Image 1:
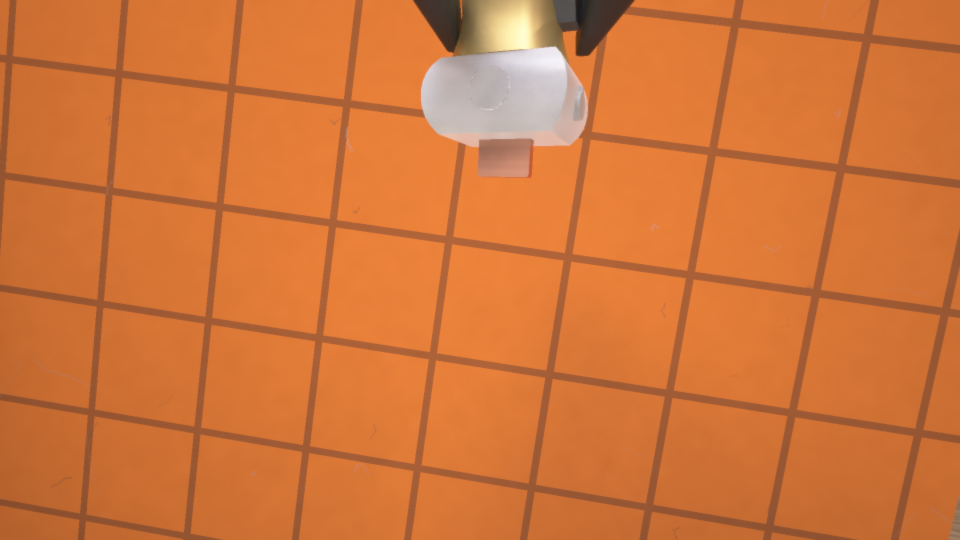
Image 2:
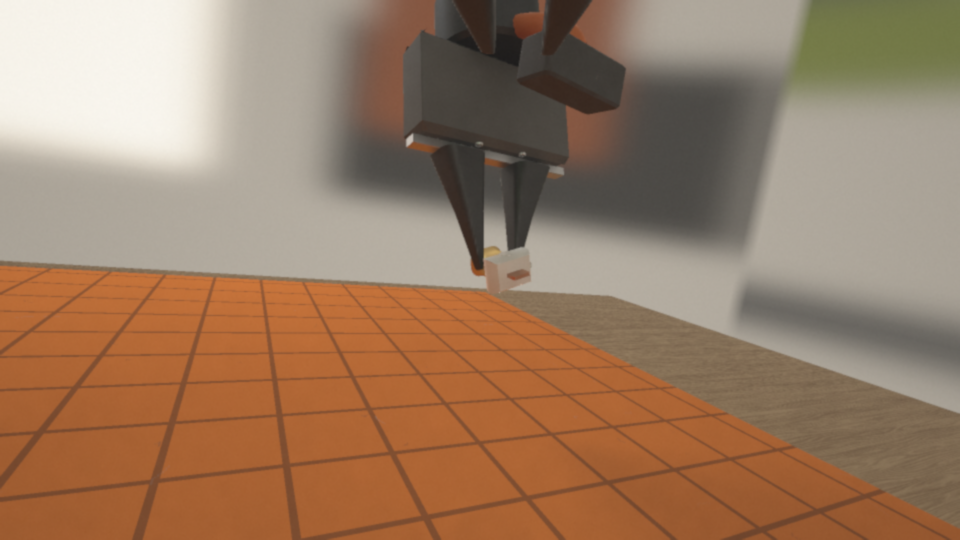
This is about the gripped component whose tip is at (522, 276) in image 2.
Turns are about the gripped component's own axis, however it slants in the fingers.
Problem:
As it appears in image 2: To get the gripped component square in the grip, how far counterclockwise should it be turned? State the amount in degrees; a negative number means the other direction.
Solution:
-19
